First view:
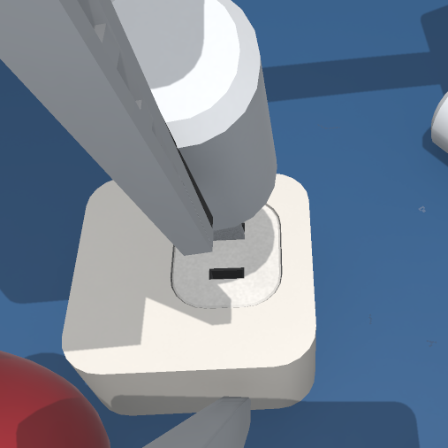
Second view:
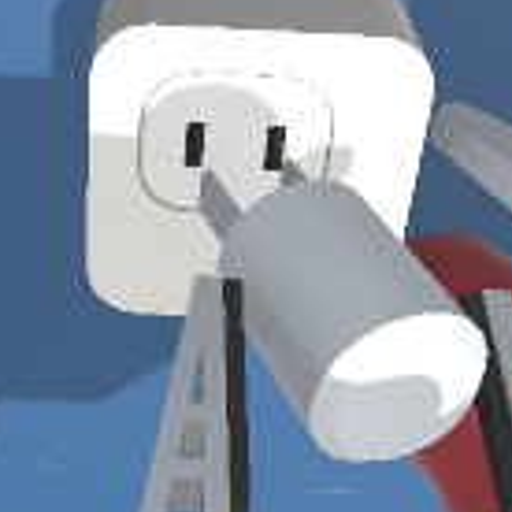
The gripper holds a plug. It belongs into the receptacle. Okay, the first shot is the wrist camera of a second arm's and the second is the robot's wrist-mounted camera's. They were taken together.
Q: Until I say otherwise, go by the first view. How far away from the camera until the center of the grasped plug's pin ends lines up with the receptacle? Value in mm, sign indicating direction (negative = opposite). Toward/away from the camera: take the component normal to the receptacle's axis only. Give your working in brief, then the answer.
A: The first view: tip at (228,207), receptacle at (227,250)
The second view: tip at (244,182), receptacle at (234,146)
Let g be the gap along the axis, d the offset away from the first view's camera, and s the offset to the right in the first view
s ≈ 1.9 mm
In the first view it looks 8.5 mm out along the axis: 0.61 g + 0.8 d - 0.01 s = 8.5
In the second view it looks 1.0 mm across the axis (right is positive): -1.0 d = 1.0
Solving: g = 15.3 mm, d = -1.0 mm
Answer: +1.0
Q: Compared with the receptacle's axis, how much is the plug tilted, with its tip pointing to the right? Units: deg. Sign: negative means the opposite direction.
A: +5
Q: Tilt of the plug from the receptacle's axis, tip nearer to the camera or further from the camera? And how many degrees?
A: 19° further
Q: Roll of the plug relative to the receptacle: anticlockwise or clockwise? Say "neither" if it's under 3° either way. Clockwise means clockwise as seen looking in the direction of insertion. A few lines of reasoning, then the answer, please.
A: Across its tip, its midline runs from (212,207) to (243,206)
Matched to the receptacle, that would run from (212,207) to (243,206)
So it's rolled about 0°
Answer: neither
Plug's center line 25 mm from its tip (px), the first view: (204,150)
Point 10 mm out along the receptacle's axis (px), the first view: (221,221)
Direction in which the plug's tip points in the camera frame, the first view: [-0.03, 0.18, 0.98]
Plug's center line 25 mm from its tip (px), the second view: (316,278)
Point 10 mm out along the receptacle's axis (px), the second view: (237,177)
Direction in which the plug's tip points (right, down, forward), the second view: [-0.32, -0.62, 0.71]
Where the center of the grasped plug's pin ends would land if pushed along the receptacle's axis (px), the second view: (239,135)
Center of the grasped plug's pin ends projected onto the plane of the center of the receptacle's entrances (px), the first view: (236,252)
